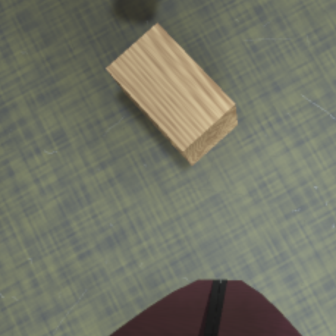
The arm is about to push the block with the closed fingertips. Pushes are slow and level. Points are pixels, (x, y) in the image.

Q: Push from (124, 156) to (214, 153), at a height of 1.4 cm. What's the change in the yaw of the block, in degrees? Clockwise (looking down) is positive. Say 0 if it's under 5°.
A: -23
